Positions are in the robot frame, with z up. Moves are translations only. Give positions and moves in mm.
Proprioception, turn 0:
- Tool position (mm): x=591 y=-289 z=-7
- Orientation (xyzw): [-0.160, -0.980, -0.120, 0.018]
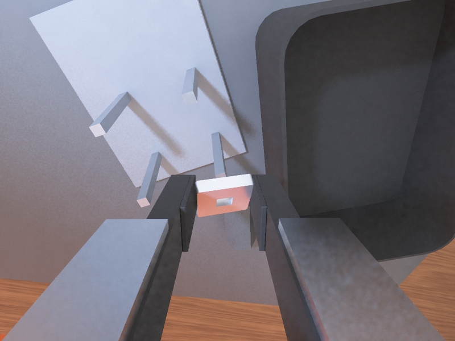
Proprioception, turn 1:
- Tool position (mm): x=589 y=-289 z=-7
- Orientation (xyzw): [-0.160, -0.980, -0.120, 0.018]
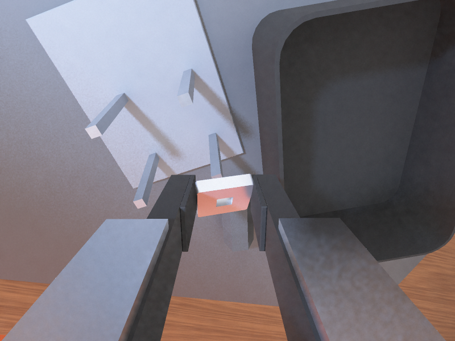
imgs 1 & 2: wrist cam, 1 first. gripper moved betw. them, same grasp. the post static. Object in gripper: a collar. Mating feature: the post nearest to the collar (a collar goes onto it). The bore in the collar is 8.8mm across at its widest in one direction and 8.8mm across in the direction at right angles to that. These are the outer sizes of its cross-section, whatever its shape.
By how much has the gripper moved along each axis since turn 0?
x=-2 y=0 z=0
